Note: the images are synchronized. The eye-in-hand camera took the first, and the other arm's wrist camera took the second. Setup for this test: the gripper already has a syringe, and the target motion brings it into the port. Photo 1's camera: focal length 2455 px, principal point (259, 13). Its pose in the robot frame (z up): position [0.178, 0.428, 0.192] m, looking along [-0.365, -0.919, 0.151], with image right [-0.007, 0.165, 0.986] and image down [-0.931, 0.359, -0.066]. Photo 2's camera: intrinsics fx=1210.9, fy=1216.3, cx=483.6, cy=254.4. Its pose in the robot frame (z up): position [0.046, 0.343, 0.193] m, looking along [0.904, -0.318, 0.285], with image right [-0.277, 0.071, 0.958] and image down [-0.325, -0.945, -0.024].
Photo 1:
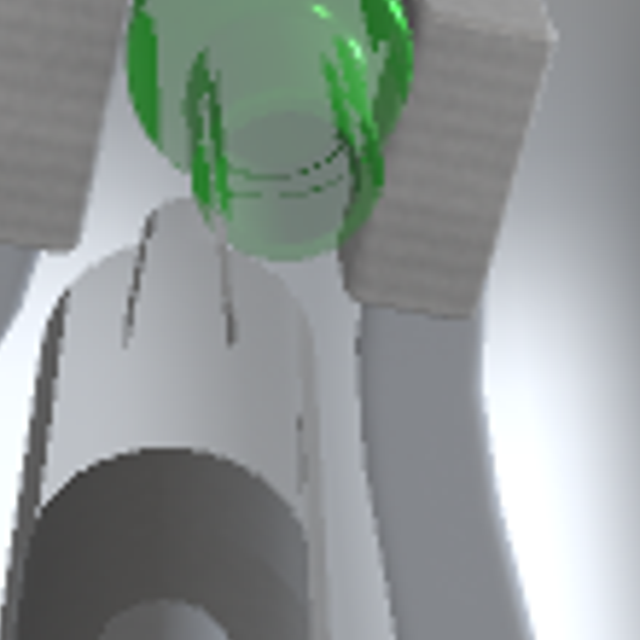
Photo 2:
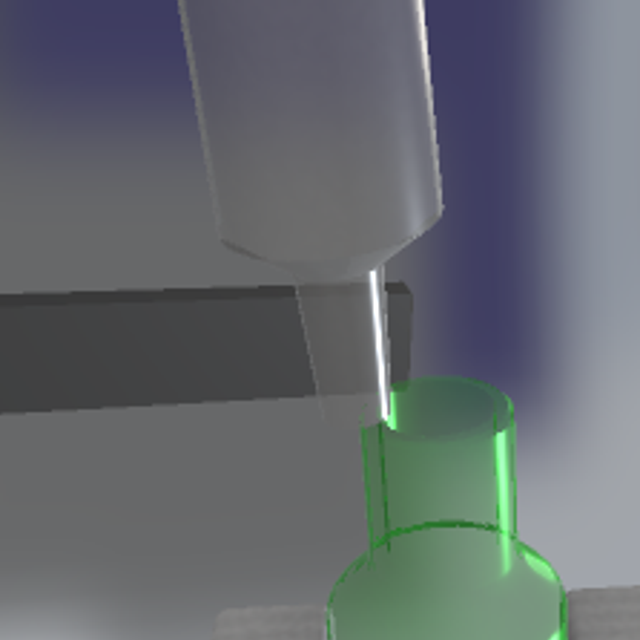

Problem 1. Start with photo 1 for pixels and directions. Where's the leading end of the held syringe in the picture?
(184, 235)
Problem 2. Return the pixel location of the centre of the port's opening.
(288, 179)
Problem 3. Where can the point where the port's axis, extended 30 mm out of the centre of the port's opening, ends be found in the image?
(334, 467)
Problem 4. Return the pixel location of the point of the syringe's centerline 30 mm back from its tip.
(168, 553)
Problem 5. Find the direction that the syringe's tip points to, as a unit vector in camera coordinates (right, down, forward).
[-0.01, -0.38, 0.92]
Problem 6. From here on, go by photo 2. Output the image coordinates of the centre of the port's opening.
(436, 407)
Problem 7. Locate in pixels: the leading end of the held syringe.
(357, 411)
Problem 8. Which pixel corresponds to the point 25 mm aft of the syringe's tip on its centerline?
(306, 33)
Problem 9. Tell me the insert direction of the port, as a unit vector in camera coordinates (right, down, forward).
[0.03, 0.94, 0.35]
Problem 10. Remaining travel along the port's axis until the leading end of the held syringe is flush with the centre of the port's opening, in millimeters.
2 mm
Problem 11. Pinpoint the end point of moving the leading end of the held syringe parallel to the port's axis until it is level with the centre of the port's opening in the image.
(359, 436)
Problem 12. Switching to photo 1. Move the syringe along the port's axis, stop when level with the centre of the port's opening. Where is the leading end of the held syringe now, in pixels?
(183, 220)
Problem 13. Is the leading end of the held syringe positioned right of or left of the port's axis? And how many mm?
Left, 6 mm
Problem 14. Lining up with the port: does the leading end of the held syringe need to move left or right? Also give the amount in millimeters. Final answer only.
Right, 6 mm
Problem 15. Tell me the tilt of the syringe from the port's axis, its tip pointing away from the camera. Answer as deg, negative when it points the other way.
-1
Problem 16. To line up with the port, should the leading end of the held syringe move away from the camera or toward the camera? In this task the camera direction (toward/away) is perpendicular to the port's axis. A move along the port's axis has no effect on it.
Toward
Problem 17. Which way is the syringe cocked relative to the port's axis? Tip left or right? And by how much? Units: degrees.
Right, 3 deg
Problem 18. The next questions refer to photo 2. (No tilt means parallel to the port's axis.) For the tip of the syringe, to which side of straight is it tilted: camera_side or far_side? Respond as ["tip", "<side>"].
["tip", "far_side"]
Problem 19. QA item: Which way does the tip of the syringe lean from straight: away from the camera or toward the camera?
The tip leans 2° away from the camera.
